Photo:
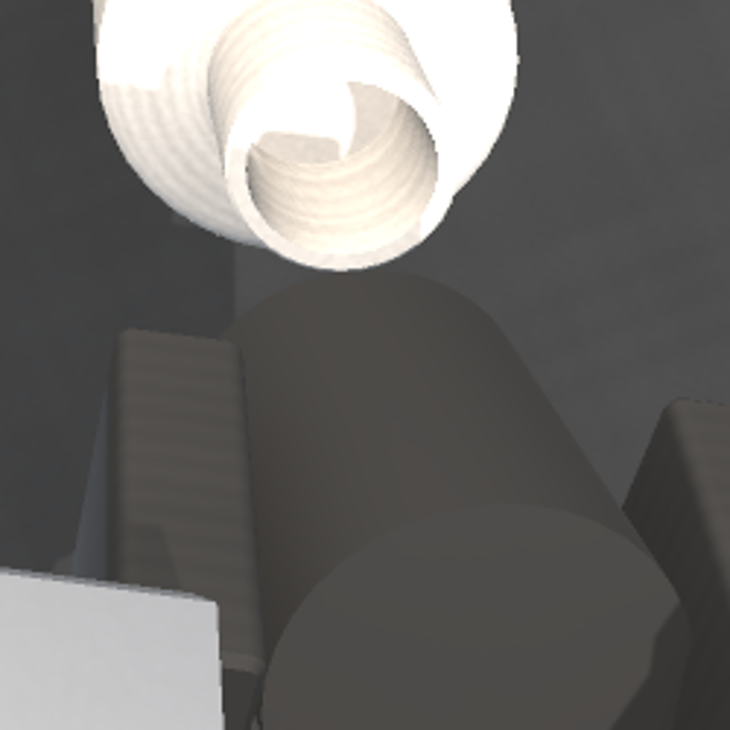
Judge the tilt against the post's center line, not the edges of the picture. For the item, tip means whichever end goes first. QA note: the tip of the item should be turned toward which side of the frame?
Right
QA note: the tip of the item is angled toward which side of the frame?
Left
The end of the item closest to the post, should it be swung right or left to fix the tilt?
It should be swung right.
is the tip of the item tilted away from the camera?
no
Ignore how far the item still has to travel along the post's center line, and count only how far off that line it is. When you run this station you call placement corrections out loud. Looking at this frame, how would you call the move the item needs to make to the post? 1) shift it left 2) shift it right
2
